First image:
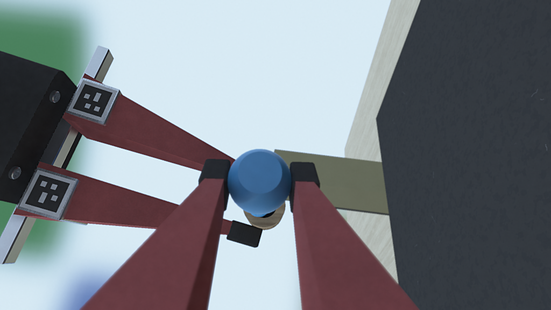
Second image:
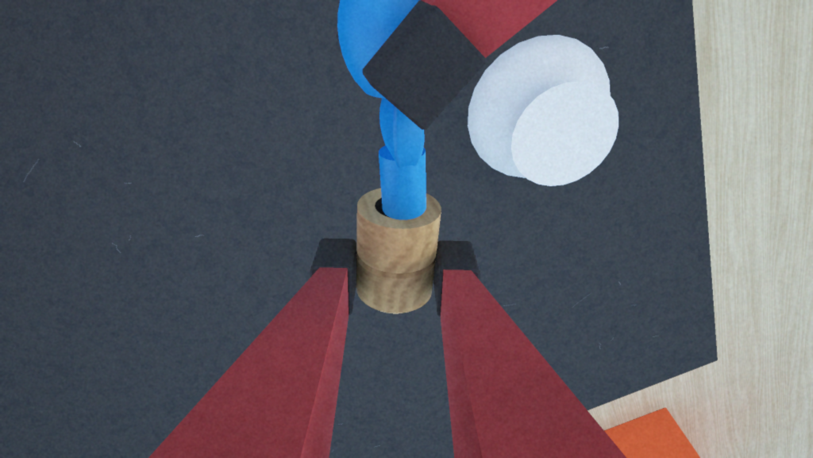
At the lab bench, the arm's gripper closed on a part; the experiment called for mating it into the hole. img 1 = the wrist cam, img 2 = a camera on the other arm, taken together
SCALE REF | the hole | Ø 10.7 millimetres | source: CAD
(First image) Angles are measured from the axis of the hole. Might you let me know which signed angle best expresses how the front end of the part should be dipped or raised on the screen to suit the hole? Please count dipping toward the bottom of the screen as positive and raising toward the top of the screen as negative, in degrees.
-5°

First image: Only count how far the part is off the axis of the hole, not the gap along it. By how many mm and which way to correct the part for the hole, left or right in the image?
2 mm right

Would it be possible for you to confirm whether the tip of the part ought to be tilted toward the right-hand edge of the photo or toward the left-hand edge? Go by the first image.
It ought to be tilted toward the right-hand edge.

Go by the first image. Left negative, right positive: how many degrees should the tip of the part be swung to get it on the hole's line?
2°
